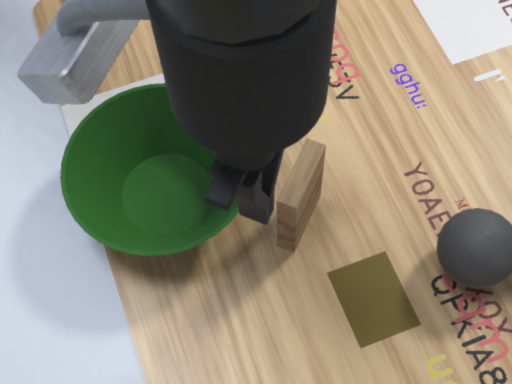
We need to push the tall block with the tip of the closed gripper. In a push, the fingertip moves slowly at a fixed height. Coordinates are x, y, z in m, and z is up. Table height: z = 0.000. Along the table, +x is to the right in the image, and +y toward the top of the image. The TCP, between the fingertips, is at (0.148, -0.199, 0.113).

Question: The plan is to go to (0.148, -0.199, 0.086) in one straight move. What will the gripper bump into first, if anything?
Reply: Nothing
